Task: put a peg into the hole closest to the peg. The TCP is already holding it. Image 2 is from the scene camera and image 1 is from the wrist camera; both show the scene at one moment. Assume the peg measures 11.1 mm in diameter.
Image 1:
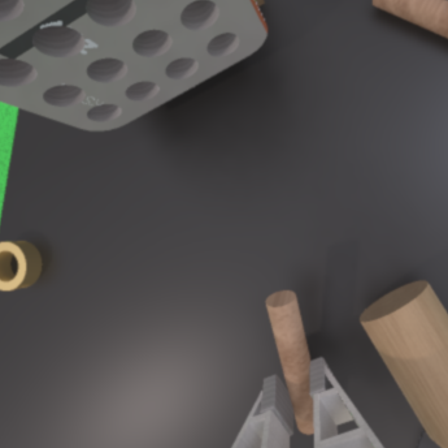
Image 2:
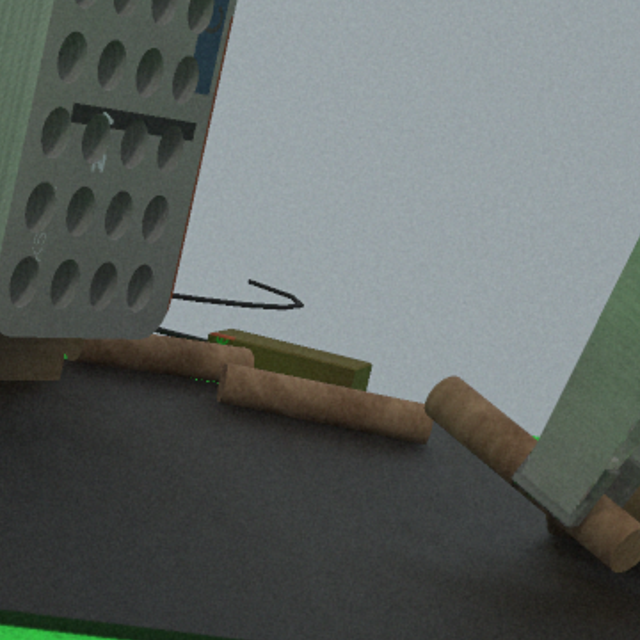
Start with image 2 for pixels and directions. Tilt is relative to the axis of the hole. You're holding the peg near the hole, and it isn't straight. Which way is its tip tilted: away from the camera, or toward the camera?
away
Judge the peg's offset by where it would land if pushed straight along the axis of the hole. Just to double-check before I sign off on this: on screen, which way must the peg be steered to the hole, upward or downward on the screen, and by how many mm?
Upward, 3.6 mm
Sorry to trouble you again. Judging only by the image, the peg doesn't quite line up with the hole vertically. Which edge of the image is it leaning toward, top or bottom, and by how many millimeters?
Bottom, 3.6 mm
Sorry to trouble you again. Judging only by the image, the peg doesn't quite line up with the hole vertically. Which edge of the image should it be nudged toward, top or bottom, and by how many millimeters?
Top, 3.6 mm
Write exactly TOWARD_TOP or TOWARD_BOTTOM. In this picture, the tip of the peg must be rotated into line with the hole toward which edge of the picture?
TOWARD_BOTTOM
